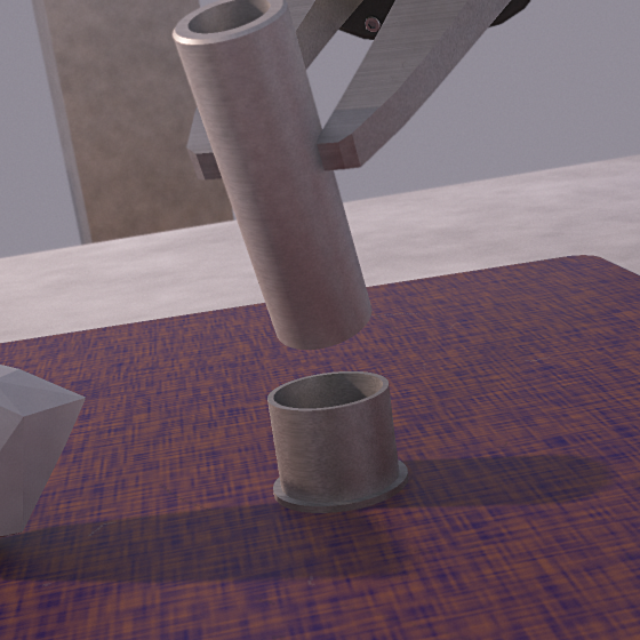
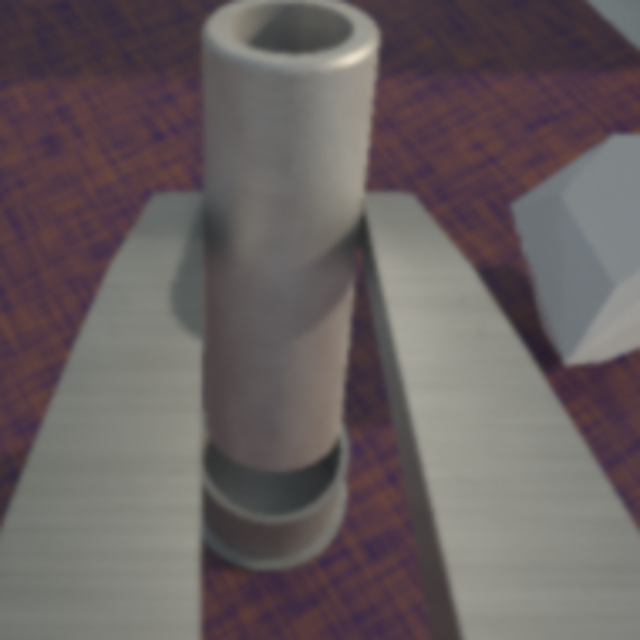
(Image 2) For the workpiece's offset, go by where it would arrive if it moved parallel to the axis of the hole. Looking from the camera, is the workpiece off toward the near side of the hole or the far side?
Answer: Near side

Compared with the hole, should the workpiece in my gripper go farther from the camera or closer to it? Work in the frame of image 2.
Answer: It should go farther from the camera.

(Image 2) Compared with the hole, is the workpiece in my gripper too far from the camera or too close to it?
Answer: It's too close to the camera.

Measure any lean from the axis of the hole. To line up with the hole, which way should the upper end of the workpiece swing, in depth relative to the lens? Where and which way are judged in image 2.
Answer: Toward the lens

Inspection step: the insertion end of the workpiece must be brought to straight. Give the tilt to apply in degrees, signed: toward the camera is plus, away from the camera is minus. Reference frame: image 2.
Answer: -20.6°

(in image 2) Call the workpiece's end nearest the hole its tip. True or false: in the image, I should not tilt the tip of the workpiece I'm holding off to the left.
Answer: False

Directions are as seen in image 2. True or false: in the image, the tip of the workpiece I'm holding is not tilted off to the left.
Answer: True

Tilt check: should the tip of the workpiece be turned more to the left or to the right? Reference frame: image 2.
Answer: left
